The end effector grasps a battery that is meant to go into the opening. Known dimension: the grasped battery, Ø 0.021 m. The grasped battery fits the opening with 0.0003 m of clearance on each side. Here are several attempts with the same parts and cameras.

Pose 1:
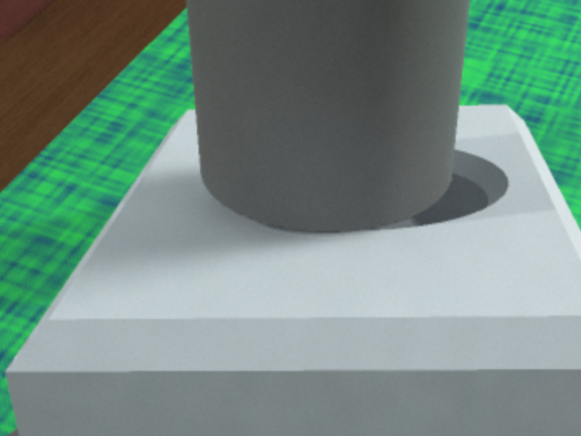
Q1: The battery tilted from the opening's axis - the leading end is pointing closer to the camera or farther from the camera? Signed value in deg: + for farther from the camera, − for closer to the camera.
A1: 11
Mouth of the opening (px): (365,180)
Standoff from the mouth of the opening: 1.9 mm

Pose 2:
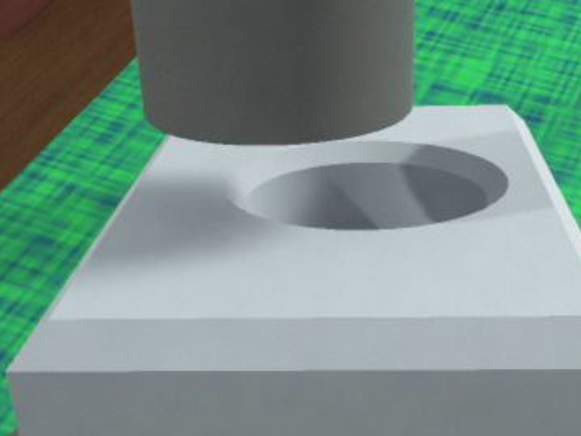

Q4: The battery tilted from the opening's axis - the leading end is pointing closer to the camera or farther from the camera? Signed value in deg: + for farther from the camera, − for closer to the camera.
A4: 0
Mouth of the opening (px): (365,180)
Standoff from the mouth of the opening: 7.5 mm

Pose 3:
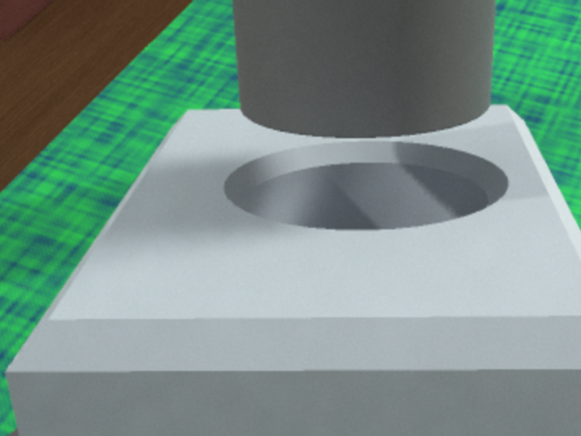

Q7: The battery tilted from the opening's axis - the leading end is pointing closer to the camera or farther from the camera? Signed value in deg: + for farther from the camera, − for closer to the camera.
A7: 0
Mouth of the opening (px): (365,180)
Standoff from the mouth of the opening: 6.3 mm

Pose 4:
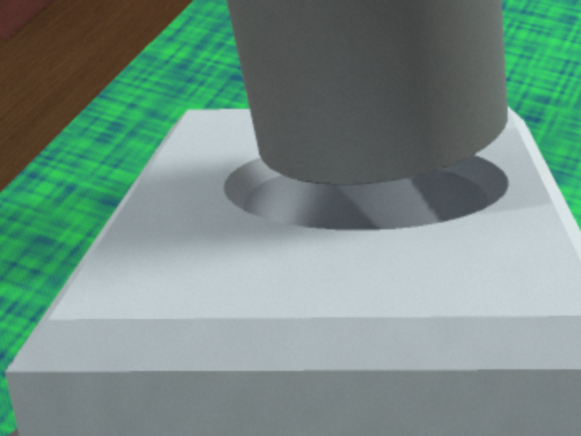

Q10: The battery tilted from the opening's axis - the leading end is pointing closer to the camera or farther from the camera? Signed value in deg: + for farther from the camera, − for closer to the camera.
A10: 6
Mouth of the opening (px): (365,180)
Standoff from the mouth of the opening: 4.5 mm

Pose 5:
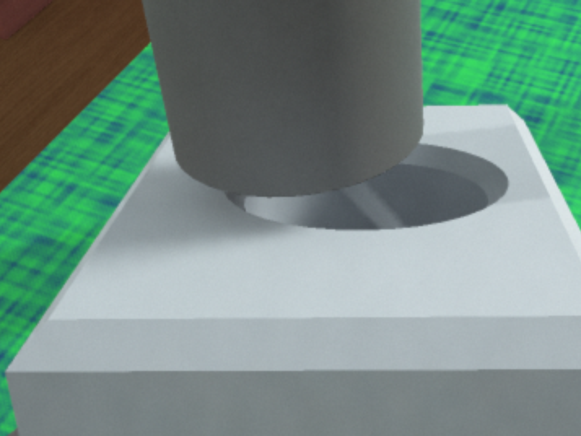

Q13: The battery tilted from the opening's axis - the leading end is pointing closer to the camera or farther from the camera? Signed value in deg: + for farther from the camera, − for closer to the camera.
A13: 11
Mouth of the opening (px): (365,180)
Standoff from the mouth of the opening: 4.3 mm

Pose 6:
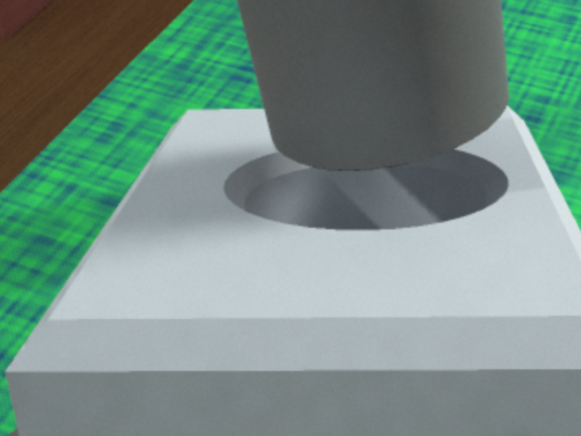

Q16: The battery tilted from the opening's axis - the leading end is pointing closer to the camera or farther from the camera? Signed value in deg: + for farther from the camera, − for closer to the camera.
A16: 10
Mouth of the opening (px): (365,180)
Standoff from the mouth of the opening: 4.8 mm

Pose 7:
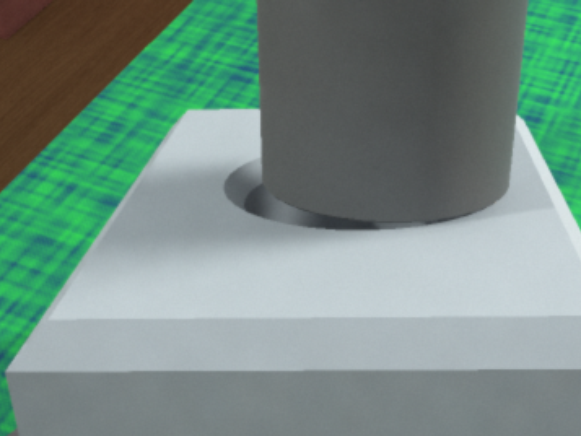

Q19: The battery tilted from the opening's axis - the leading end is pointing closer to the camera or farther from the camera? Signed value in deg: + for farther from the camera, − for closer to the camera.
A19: 1
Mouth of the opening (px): (365,180)
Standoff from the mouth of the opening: 0.5 mm

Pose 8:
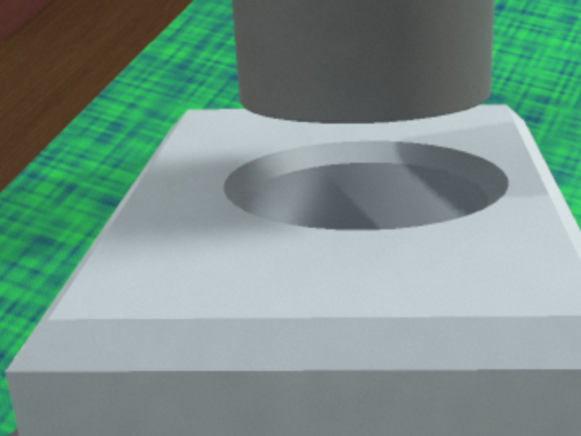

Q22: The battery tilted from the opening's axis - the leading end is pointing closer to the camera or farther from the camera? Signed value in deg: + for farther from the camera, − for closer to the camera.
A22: -3
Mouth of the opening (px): (365,180)
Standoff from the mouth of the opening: 6.9 mm
